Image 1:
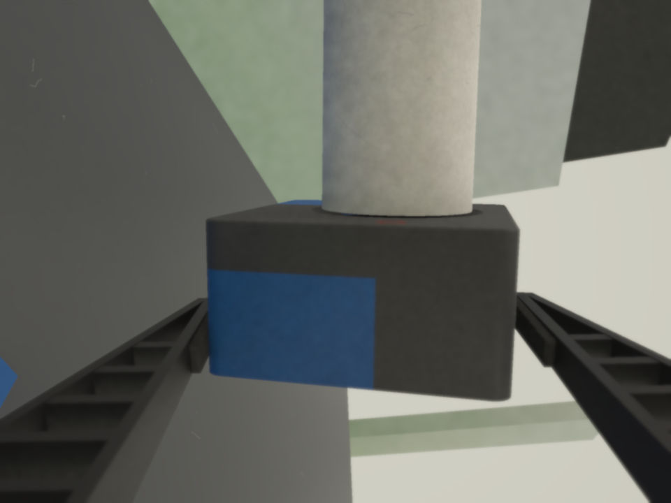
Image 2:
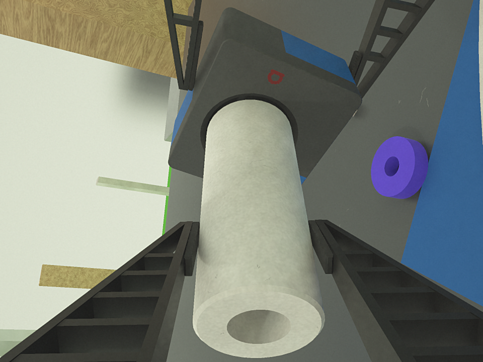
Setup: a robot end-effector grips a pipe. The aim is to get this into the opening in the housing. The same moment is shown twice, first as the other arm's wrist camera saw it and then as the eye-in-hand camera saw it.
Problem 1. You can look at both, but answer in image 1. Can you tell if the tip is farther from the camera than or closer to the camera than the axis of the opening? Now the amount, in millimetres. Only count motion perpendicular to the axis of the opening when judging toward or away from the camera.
closer, 0.1 mm
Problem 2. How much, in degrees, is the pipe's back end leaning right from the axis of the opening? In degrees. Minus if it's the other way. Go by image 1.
0
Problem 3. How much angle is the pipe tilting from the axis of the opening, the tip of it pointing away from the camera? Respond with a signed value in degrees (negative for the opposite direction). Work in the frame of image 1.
0
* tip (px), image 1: (395, 209)
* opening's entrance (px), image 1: (395, 210)
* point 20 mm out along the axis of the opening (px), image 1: (398, 99)
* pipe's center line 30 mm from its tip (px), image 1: (400, 41)
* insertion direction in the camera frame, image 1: [-0.01, 0.99, 0.15]
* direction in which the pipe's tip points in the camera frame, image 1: [-0.01, 0.99, 0.15]
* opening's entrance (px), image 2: (249, 136)
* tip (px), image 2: (249, 136)
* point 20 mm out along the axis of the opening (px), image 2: (251, 176)
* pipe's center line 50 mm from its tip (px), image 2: (255, 258)
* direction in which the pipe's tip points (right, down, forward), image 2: [-0.02, -0.66, 0.75]
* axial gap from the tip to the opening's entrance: 0.2 mm
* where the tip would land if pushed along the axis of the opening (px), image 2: (249, 136)
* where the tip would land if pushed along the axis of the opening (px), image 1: (395, 210)
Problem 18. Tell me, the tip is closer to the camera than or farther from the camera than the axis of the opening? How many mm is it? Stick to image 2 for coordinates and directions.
closer, 0.1 mm
